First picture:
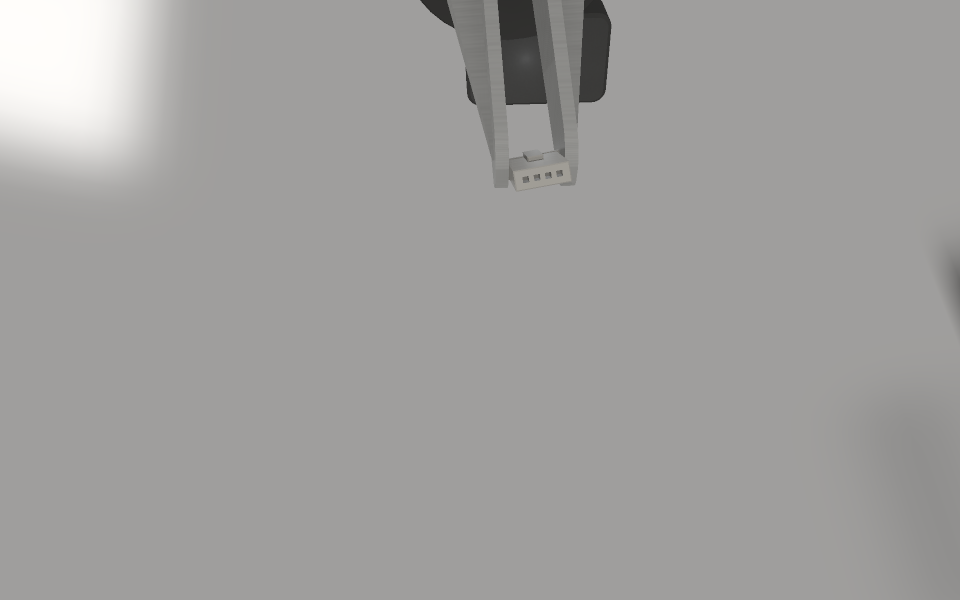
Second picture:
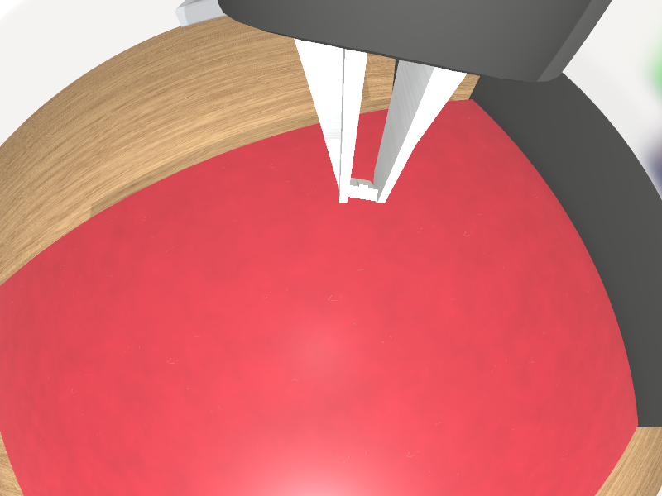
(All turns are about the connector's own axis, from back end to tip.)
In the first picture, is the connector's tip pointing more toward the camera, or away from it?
Toward
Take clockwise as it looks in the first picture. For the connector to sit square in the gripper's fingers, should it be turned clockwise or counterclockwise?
Clockwise
